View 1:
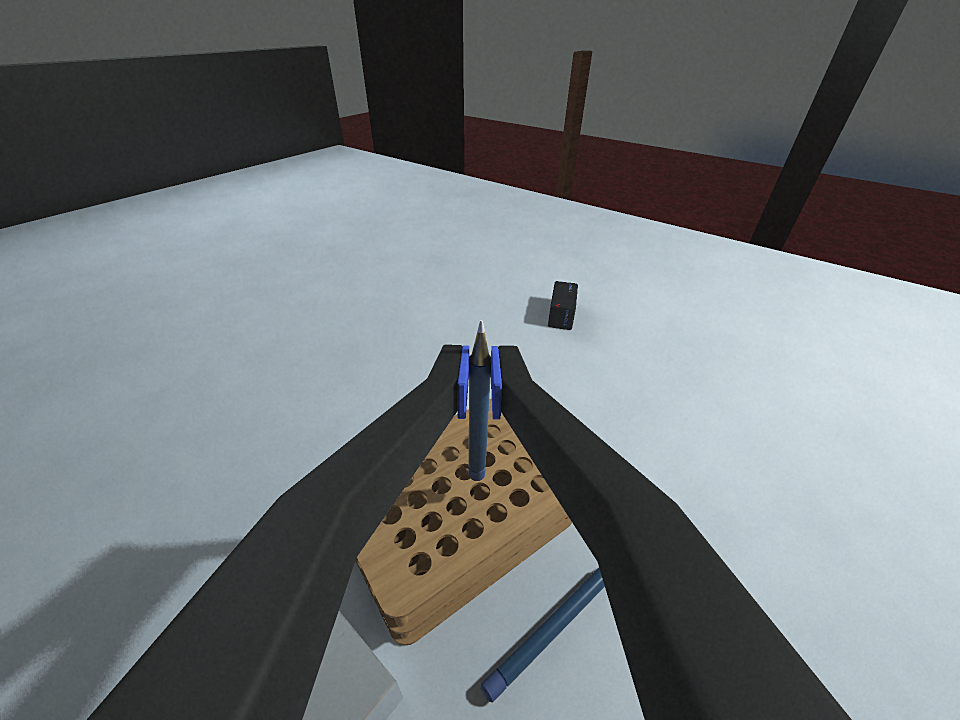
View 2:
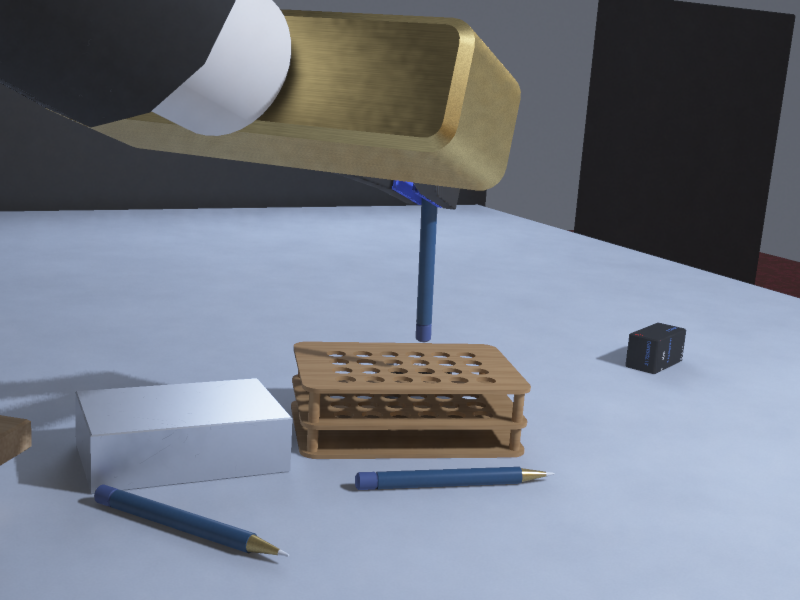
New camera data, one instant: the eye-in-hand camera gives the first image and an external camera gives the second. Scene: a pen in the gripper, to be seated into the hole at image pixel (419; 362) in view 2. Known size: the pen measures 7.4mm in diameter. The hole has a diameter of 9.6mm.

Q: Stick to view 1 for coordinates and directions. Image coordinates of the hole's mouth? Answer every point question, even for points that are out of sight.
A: (464, 471)
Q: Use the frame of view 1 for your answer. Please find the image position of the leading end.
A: (476, 474)
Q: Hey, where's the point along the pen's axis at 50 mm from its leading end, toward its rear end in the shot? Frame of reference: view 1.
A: (478, 403)
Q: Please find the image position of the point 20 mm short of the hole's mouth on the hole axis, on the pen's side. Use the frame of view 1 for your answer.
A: (463, 446)
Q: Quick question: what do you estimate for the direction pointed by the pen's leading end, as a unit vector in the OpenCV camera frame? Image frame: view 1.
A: [-0.02, 0.71, 0.70]
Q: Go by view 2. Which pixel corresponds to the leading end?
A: (423, 340)
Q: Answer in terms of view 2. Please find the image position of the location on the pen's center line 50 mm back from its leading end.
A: (427, 237)
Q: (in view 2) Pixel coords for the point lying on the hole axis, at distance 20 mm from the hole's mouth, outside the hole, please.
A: (422, 323)
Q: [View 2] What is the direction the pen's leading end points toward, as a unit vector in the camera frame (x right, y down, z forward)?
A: [-0.04, 0.95, 0.31]
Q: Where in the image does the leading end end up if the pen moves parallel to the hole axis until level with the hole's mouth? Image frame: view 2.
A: (420, 371)
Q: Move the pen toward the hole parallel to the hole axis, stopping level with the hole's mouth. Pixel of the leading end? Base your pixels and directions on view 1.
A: (476, 493)
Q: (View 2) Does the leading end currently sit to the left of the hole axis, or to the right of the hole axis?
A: right
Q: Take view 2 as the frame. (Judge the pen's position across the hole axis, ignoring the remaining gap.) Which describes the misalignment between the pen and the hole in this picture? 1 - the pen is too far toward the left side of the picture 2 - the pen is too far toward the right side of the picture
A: 2
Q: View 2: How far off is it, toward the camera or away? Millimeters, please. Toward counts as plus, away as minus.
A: +14 mm
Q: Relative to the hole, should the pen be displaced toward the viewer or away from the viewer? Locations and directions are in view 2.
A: Away from the viewer
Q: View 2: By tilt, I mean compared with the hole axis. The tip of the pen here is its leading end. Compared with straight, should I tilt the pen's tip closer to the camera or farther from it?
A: Closer to the camera.
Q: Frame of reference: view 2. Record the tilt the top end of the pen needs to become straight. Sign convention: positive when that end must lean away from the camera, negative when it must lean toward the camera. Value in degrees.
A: 4°
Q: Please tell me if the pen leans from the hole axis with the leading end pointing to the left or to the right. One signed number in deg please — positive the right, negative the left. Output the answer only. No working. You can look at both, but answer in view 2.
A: 1
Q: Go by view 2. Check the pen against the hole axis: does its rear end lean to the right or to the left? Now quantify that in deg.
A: left, 1°
